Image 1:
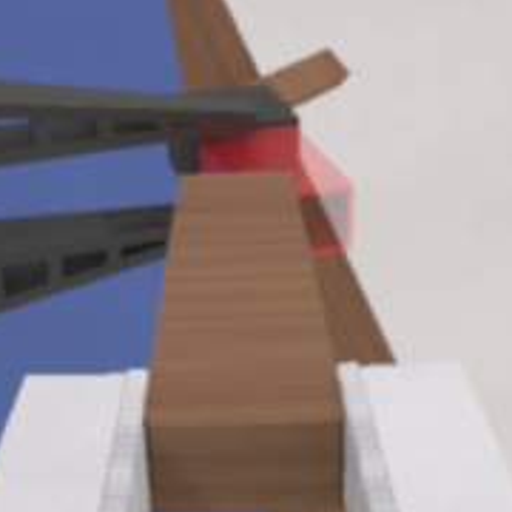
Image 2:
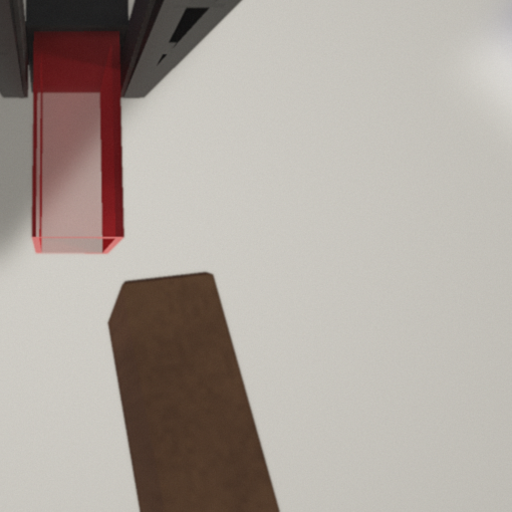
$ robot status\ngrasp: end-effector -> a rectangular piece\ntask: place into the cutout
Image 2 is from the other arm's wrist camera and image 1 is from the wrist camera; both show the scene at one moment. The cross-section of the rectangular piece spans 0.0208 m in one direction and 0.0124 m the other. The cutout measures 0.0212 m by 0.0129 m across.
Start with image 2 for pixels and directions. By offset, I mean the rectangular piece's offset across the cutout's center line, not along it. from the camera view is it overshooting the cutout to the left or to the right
to the right
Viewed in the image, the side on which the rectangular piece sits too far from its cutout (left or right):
Right
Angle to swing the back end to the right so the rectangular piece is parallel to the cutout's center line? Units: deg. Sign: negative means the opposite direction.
-9
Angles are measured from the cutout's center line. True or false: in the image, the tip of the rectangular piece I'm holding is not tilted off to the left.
False
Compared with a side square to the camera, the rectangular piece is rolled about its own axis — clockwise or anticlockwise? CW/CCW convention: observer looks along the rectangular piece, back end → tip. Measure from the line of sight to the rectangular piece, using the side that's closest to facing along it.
Clockwise
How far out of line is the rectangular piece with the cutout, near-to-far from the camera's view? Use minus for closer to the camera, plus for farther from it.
-14.5 mm
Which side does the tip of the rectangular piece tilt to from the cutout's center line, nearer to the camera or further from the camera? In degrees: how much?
14° further
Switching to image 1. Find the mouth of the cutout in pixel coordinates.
(299, 224)
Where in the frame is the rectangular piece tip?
(237, 203)
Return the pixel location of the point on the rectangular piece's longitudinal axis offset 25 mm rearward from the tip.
(238, 249)
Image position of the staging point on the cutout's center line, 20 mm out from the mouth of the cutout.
(333, 268)
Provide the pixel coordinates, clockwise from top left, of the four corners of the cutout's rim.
(249, 202), (348, 189), (346, 245), (249, 260)
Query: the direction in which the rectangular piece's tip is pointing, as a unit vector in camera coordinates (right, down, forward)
[-0.03, -0.29, 0.96]
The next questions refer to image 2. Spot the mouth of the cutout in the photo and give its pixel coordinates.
(74, 246)
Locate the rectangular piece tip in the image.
(152, 297)
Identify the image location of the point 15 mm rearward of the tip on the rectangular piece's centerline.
(175, 400)
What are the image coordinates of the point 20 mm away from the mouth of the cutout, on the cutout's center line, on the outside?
(74, 355)
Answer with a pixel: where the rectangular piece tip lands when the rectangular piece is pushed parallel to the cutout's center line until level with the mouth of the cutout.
(150, 233)
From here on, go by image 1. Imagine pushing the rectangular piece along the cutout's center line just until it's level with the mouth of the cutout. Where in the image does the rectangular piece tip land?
(223, 184)
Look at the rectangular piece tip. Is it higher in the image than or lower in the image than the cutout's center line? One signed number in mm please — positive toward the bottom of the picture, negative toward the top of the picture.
-11.1
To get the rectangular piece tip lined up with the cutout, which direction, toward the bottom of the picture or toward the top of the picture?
Down
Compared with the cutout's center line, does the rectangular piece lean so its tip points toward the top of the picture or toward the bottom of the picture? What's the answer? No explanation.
Down
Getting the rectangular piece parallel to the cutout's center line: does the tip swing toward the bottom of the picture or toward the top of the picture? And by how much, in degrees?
7° up
